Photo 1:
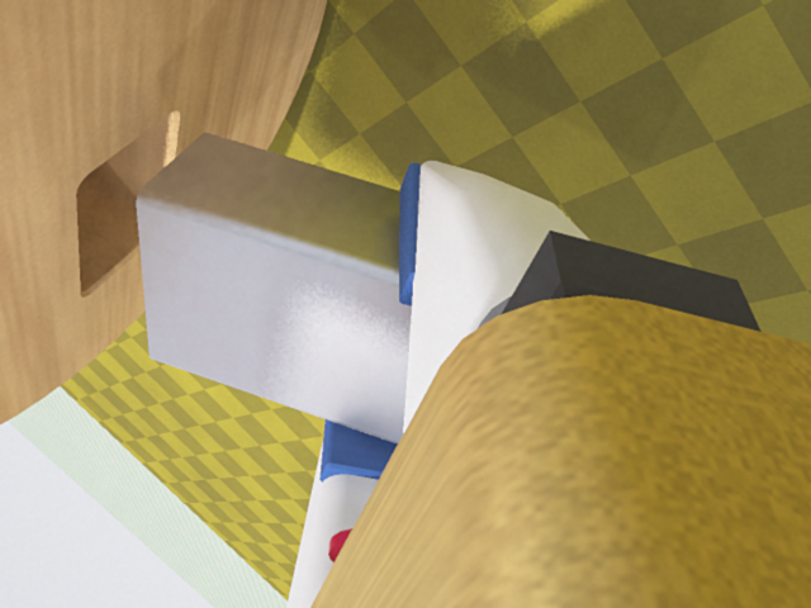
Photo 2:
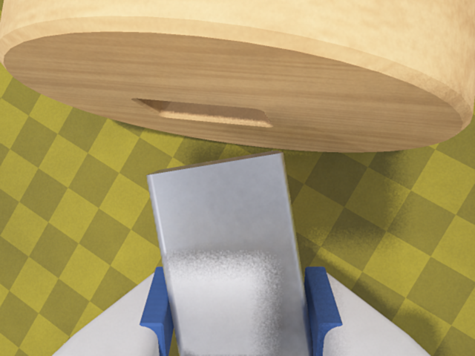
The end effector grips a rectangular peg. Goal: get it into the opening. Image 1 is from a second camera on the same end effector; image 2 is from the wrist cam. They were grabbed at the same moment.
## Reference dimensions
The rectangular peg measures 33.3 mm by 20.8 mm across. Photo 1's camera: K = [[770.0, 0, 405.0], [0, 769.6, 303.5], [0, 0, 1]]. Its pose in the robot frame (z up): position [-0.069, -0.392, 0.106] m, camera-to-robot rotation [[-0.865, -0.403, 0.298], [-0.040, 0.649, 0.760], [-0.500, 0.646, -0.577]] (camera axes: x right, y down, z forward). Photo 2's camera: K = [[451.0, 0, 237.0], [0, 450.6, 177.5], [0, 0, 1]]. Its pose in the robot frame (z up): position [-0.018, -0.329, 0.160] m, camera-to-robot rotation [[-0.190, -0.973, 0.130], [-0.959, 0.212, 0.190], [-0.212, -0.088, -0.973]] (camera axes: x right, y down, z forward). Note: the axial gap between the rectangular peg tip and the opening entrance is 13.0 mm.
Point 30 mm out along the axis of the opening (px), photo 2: (189, 223)
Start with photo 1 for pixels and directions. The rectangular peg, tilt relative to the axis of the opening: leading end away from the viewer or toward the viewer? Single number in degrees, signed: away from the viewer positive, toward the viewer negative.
7.6
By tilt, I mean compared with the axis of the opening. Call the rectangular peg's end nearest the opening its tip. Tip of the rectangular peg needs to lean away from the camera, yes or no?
No
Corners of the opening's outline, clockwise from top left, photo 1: (79, 183), (178, 110), (164, 228), (84, 297)
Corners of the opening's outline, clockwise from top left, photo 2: (131, 98), (259, 109), (271, 127), (162, 116)
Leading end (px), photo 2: (216, 161)
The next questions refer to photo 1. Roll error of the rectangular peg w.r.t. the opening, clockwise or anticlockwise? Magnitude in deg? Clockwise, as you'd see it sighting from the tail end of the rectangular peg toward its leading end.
12.3 degrees clockwise
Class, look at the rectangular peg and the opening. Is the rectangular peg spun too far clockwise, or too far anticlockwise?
clockwise
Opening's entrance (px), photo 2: (205, 113)
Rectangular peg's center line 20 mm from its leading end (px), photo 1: (295, 286)
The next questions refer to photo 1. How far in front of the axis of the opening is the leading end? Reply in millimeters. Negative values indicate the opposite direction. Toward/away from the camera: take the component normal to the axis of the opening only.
6.8
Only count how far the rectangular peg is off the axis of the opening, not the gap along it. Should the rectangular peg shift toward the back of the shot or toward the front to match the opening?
Toward the back
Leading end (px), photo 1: (178, 248)
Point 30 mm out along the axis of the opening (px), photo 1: (270, 314)
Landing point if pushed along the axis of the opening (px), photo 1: (114, 200)
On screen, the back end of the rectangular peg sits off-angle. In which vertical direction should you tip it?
Down
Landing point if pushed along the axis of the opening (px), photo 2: (223, 112)
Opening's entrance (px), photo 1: (128, 209)
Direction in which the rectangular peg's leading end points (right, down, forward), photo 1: [-0.94, -0.30, 0.12]
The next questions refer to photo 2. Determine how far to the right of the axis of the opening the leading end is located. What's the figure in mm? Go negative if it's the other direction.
4.6
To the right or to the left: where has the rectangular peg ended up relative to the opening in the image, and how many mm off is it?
To the right, 4.6 mm
